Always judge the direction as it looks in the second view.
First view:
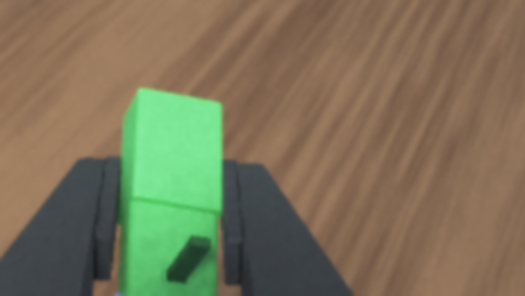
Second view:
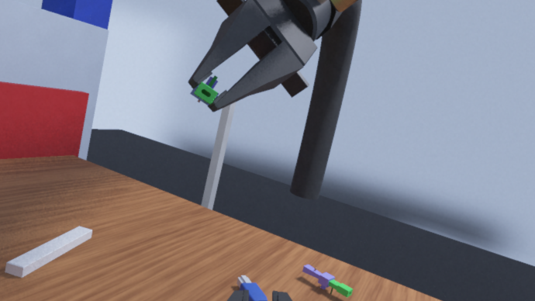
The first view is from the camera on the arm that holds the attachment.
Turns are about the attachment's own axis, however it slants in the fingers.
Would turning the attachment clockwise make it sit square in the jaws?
yes
